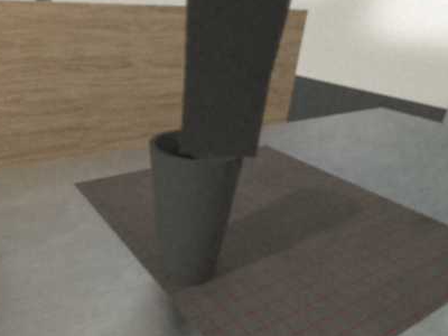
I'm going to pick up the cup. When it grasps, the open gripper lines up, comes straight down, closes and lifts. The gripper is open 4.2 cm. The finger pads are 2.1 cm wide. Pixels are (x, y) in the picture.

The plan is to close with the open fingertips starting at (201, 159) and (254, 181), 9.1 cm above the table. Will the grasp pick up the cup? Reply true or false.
true
